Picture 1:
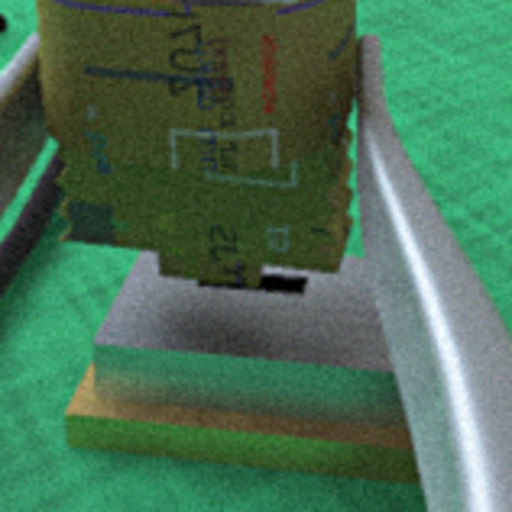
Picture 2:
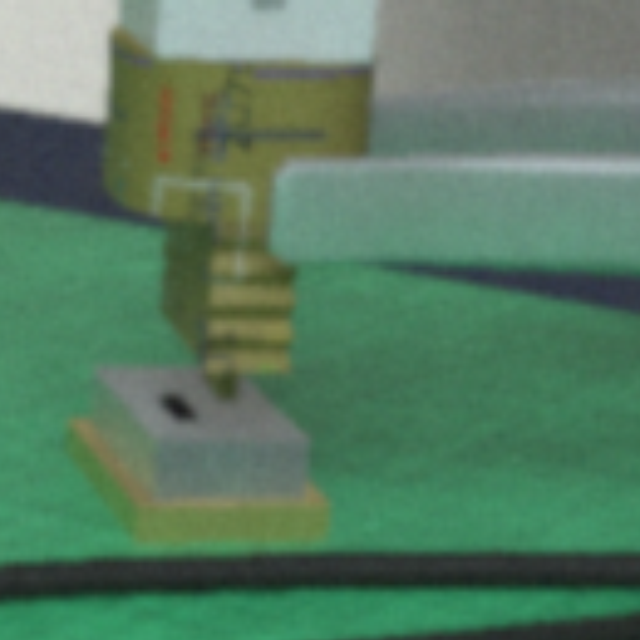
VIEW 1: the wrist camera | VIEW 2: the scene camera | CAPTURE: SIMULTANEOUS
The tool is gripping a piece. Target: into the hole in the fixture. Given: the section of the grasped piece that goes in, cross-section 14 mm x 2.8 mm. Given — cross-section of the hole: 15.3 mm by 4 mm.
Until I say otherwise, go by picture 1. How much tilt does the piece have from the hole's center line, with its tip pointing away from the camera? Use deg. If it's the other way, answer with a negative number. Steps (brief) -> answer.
If it were straight, the piece would be seen about 54° from end-on
It's seen about 54° from end-on
Its back end leans 54 - 54 = 0°
Answer: 0
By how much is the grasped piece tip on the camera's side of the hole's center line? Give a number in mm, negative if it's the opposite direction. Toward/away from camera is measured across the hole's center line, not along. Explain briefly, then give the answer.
Picture 1: tip at [211, 276], hole at [253, 281]
Picture 2: tip at [219, 389], hole at [178, 408]
Let g be the gap along the axis, d the offset away from picture 1's camera, and s the offset to the right in picture 1
s ≈ -5.7 mm
In picture 1 it looks 1.0 mm out along the axis: 0.8 g + 0.6 d + 0.01 s = 1.0
In picture 2 it looks 5.7 mm across the axis (right is positive): -0.87 d - 0.49 s = 5.7
Solving: g = 3.8 mm, d = -3.3 mm
Answer: 3.3
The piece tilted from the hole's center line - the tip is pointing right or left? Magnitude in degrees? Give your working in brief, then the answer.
Tip at [211, 276]
30 mm back along its center line: [204, 73]
If it were straight, that would be at [204, 73]
The difference has a component of 0.0 px right
At about 7.85 px/mm, that's 0.0 / 7.85 = 0.0 mm
Its back end leans asin(0.0 / 30) = 0° that way
Answer: 0°
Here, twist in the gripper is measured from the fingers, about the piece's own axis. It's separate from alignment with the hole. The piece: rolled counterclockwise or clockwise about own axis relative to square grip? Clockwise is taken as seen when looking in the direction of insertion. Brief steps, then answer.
Across its tip, its midline runs from [164, 270] to [258, 282]
Square in the fingers, that would run from [162, 276] to [260, 276]
So it's rolled about 11° clockwise
Answer: Clockwise
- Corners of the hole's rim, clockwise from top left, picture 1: [204, 267], [309, 276], [304, 295], [196, 286]
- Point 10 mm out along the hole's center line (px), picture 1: [251, 218]
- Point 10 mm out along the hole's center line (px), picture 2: [182, 337]
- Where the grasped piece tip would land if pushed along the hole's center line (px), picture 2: [217, 416]
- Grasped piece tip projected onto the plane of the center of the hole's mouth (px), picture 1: [212, 300]
